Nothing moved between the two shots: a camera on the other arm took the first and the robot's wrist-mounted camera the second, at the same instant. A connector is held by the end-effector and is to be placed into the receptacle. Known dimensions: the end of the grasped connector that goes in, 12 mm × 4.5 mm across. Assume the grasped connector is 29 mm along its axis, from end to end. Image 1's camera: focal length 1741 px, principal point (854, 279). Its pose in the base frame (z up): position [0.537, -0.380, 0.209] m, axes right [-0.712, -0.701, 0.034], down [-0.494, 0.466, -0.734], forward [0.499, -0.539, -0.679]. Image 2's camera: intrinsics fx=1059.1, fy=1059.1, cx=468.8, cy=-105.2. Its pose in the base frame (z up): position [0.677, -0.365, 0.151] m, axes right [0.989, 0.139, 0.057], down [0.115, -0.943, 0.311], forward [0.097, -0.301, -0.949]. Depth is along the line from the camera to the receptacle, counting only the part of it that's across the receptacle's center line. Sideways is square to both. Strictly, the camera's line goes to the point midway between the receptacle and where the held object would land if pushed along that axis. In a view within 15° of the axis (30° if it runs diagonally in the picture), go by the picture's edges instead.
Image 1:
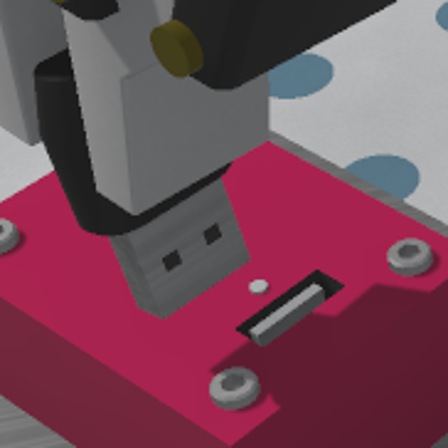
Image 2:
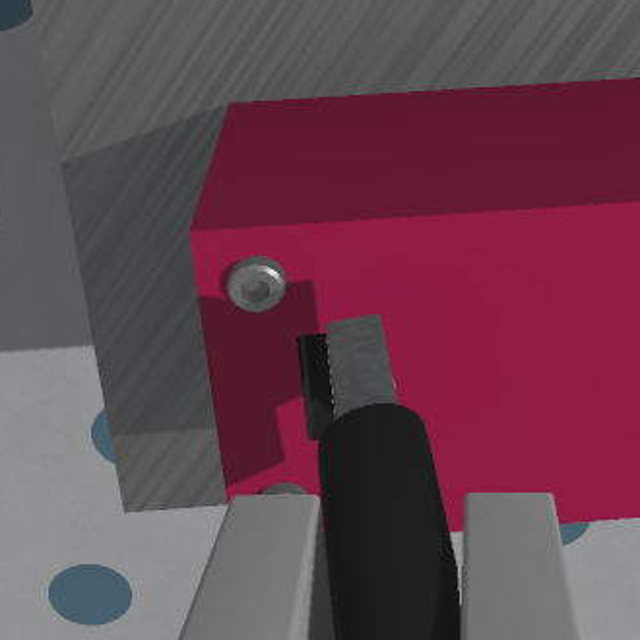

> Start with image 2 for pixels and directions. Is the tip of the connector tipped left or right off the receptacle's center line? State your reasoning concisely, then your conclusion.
Tip at (357, 373)
20 mm back along its center line: (391, 591)
If it were straight, that would be at (344, 596)
The difference has a component of 46.5 px right
At about 15.02 px/mm, that's 46.5 / 15.02 = 3.1 mm
Its tail end leans asin(3.1 / 20) = 9° that way, so its tip points left
Answer: Left
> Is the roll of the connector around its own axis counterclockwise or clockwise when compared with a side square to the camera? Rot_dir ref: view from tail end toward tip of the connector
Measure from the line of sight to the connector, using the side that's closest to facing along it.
Clockwise
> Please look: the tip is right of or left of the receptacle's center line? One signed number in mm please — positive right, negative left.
2.5
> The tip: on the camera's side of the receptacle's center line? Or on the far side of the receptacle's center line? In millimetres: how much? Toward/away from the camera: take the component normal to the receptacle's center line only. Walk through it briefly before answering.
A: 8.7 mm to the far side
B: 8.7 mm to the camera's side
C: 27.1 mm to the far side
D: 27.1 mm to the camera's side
Image 2: tip at (357, 373), receptacle at (327, 387)
Image 1: tip at (195, 284), receptacle at (290, 307)
Let g be the gap along the axis, d the offset away from image 2's camera, and s the offset to the right in image 2
s ≈ 2.5 mm
In image 2 it looks -1.2 mm out along the axis: 0.68 g + 0.73 d - 0.01 s = -1.2
In image 1 it looks -8.9 mm across the axis (right is positive): 0.9 d - 0.43 s = -8.9
Solving: g = 7.6 mm, d = -8.7 mm
Answer: B
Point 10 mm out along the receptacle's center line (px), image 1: (273, 240)
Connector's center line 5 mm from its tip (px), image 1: (181, 246)
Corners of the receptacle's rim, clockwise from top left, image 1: (233, 329), (317, 268), (346, 285), (263, 347)
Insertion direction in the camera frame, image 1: [-0.03, 0.73, 0.68]
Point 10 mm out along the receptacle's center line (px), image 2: (319, 476)
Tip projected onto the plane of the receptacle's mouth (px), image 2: (361, 312)
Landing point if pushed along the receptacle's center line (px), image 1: (211, 334)
